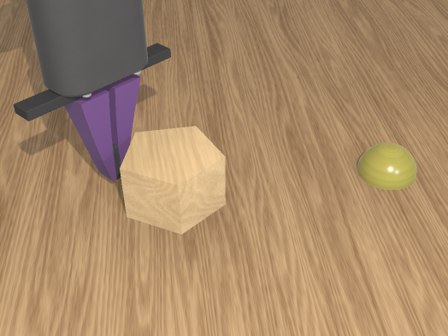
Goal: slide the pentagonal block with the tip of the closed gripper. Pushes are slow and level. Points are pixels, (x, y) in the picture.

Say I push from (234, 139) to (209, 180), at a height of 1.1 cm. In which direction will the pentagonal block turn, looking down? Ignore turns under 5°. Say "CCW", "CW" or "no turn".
CW
